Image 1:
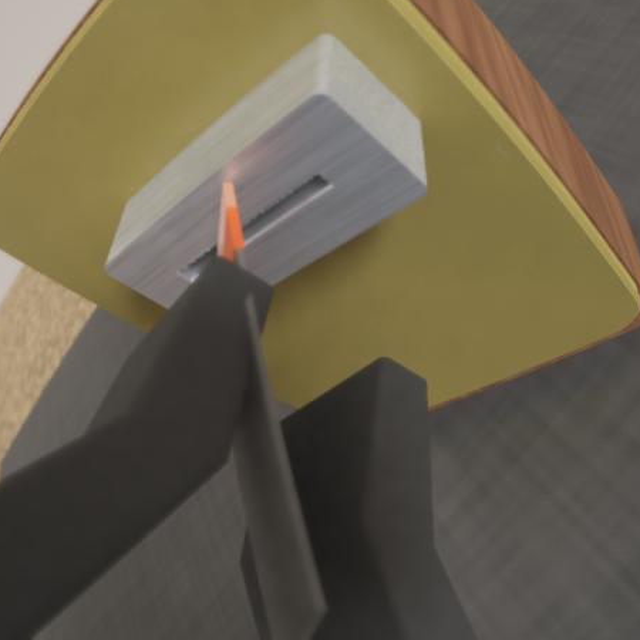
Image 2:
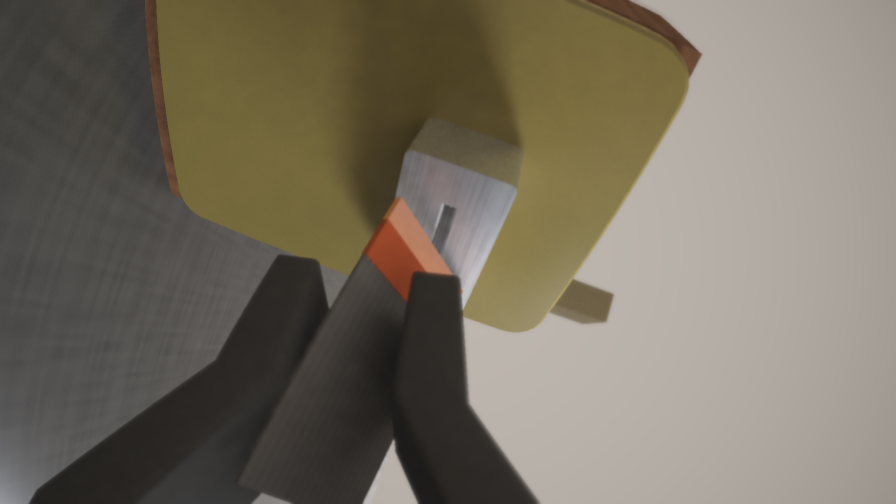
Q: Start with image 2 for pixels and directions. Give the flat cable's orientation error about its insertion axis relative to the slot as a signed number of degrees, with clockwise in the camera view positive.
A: -36°
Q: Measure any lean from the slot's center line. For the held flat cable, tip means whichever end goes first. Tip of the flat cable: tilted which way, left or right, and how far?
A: 5° to the right
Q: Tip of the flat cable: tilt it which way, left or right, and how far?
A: 5° to the left
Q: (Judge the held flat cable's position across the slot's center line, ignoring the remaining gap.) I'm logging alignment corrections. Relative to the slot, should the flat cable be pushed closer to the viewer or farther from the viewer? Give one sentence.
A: It should be pushed farther from the viewer.
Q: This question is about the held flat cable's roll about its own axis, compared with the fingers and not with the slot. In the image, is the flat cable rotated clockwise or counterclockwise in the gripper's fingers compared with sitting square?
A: counterclockwise
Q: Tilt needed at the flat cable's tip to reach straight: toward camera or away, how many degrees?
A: Away, 16°
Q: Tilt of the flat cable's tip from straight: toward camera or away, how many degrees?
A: Toward, 16°
